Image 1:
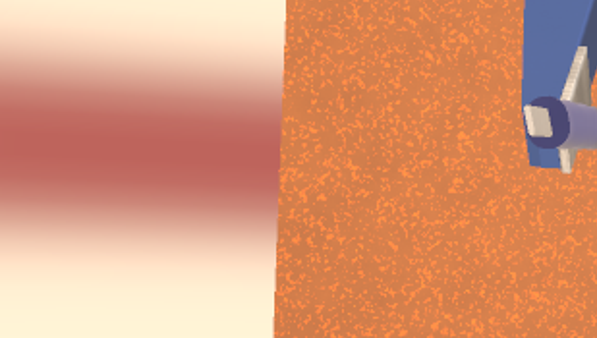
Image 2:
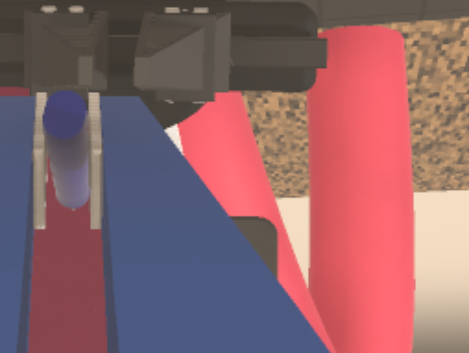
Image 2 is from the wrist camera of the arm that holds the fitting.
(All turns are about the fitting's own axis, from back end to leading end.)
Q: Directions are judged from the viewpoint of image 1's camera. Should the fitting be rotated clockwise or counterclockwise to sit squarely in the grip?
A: clockwise

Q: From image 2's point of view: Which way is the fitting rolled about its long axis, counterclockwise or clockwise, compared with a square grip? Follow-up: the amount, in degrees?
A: 14 deg clockwise

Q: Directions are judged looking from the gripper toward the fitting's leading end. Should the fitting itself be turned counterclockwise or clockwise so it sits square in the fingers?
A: counterclockwise

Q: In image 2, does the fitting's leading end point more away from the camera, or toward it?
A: away
